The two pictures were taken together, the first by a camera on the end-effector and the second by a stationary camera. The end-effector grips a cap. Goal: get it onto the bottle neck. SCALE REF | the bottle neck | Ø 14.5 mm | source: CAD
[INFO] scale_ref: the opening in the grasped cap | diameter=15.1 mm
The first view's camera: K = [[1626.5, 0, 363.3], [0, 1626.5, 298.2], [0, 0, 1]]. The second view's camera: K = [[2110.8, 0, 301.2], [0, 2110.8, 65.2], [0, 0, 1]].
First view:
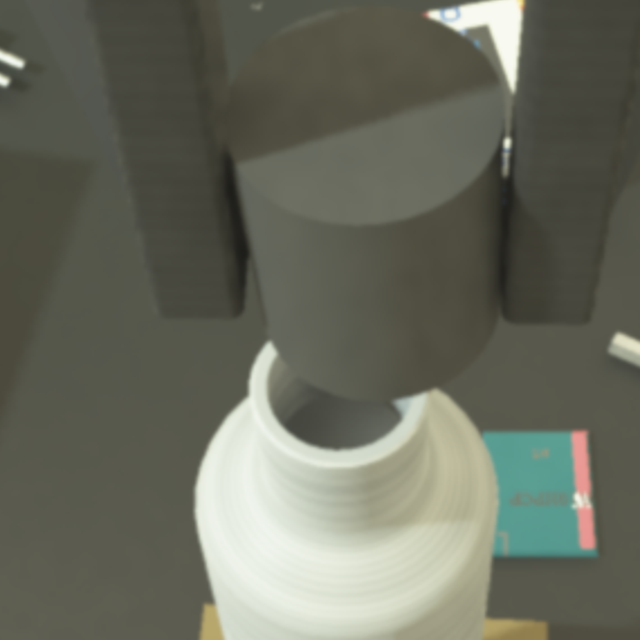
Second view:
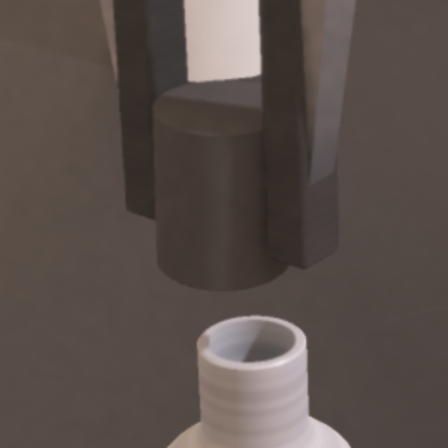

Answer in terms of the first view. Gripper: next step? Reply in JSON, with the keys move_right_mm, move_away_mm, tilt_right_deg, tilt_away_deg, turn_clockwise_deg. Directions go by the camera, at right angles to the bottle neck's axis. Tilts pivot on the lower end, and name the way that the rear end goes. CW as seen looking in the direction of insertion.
{"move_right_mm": -3.4, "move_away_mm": -0.6, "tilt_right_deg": 2, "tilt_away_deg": 0, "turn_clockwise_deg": 0}
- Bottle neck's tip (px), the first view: [340, 384]
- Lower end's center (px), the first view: [380, 299]
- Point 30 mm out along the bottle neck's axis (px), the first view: [326, 152]
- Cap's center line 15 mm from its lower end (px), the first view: [369, 176]
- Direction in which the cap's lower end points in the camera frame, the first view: [0.06, 0.54, 0.84]
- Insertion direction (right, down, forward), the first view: [0.02, 0.54, 0.84]
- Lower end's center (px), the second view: [224, 259]
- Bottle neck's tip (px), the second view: [251, 340]
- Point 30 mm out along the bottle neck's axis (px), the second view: [242, 132]
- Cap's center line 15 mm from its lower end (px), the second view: [223, 156]
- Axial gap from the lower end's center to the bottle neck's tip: 11.4 mm
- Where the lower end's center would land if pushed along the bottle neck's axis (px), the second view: [228, 336]
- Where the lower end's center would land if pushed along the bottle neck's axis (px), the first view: [382, 376]

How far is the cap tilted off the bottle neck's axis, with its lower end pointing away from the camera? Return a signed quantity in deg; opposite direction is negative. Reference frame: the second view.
+2

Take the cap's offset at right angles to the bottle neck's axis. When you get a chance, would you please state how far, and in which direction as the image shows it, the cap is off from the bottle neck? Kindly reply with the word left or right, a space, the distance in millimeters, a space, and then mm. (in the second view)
left 3.1 mm

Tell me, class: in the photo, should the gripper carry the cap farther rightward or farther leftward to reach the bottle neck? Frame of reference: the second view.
It should carry it farther rightward.
